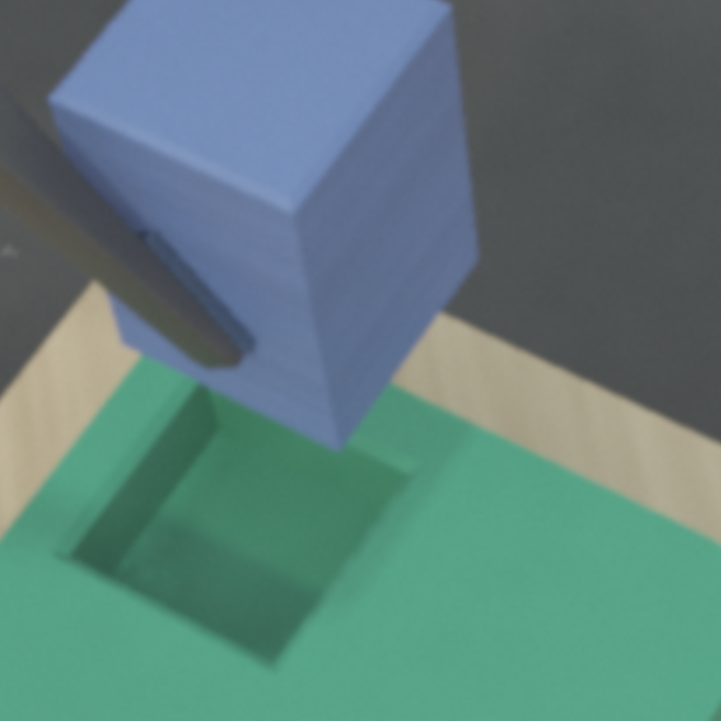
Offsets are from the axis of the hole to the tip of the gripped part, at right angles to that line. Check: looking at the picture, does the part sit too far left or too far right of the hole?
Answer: Too far right
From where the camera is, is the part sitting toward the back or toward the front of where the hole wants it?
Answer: back
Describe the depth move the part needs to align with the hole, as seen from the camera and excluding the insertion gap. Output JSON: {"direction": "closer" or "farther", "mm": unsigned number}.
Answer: {"direction": "closer", "mm": 3}
